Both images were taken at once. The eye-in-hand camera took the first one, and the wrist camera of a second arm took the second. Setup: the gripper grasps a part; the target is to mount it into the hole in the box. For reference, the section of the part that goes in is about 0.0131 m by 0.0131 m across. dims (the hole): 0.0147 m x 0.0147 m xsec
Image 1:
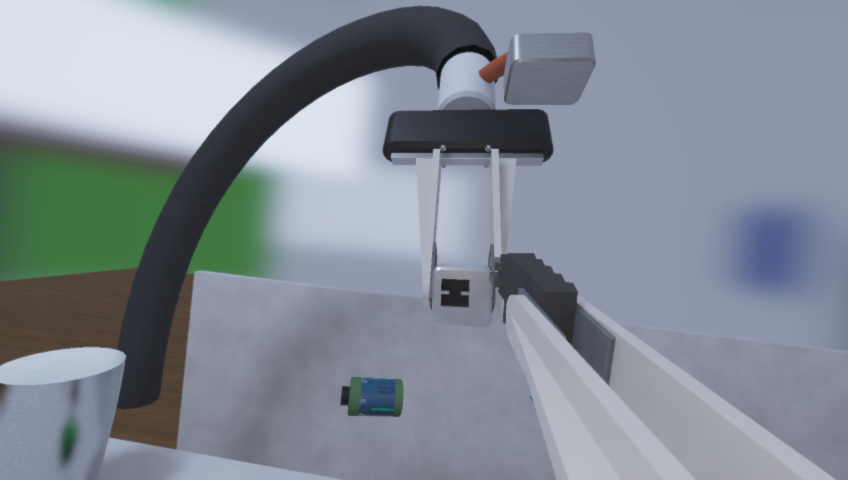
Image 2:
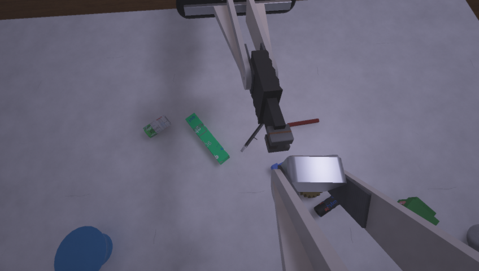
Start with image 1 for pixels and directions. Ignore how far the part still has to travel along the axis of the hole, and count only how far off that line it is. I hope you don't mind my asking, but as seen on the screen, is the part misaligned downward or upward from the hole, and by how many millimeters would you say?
Upward, 15 mm
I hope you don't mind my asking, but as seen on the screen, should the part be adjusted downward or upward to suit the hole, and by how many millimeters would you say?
Downward, 15 mm
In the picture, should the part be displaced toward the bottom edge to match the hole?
Yes
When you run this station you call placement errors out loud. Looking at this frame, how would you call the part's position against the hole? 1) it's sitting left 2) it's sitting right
2
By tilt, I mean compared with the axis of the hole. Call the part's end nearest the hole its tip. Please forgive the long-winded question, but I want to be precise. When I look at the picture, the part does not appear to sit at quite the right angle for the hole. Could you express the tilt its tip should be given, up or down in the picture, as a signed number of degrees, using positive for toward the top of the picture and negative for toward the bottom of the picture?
-8°
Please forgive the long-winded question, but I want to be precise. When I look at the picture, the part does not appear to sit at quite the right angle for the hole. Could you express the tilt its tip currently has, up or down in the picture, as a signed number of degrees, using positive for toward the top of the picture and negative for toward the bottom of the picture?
+8°
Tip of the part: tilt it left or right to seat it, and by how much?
Right by 8°
